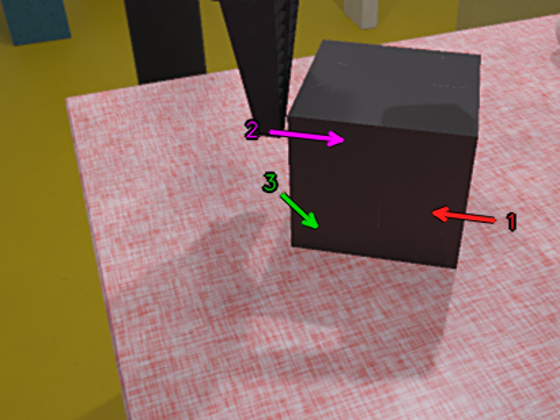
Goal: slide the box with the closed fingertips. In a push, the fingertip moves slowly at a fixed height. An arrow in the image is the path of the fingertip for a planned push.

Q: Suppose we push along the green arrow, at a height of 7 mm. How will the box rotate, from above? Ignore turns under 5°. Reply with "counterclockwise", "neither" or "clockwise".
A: counterclockwise
